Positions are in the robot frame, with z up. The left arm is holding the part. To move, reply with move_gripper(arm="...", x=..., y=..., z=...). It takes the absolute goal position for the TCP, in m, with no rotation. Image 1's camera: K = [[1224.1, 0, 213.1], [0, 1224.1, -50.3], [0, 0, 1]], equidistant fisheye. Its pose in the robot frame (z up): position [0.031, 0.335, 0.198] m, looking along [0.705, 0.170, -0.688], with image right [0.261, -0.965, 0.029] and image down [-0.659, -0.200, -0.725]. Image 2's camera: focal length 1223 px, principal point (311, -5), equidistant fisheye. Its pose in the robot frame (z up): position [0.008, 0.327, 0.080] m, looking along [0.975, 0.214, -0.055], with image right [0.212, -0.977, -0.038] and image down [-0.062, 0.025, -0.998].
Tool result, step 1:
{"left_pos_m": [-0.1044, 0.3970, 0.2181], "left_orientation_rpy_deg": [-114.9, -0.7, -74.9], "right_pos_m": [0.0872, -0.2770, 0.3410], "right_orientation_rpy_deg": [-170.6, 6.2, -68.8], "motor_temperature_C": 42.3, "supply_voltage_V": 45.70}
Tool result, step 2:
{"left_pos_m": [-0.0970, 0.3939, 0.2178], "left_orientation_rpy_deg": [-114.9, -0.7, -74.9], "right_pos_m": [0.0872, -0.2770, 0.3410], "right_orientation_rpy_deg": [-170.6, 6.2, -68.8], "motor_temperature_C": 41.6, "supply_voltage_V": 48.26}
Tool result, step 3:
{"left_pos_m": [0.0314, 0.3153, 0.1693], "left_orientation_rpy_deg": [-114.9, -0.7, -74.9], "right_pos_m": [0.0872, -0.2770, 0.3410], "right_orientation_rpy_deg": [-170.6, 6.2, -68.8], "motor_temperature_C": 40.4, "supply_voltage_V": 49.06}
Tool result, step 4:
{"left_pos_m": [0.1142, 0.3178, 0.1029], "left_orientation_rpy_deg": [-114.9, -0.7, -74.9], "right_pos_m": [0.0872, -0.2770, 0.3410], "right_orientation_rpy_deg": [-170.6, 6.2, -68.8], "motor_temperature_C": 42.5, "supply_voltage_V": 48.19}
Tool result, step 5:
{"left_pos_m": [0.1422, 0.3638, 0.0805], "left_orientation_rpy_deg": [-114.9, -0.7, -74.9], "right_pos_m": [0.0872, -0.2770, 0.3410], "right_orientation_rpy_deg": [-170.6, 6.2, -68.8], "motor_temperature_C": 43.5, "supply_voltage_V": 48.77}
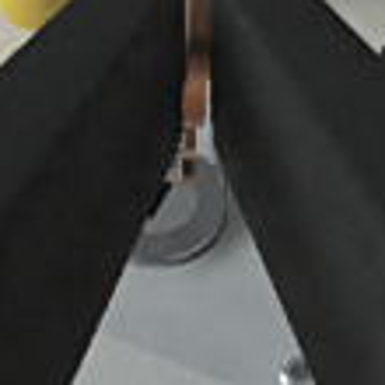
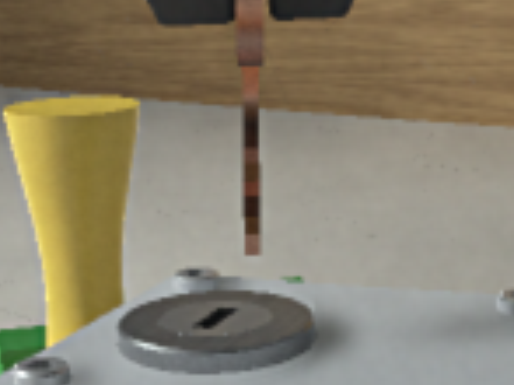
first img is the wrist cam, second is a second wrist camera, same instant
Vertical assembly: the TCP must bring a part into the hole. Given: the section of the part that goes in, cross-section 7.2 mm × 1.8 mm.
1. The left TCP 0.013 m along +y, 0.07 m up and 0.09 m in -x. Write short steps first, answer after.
Now at [0.1422, 0.3638, 0.0805]
Move by [-0.0900, 0.0130, 0.0700]
x: 0.1422 - 0.0900 = 0.0522
y: 0.3638 + 0.0130 = 0.3768
z: 0.0805 + 0.0700 = 0.1505
Answer: move_gripper(arm="left", x=0.0522, y=0.3768, z=0.1505)

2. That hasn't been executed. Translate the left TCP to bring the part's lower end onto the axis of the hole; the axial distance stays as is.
move_gripper(arm="left", x=0.1430, y=0.3689, z=0.0805)
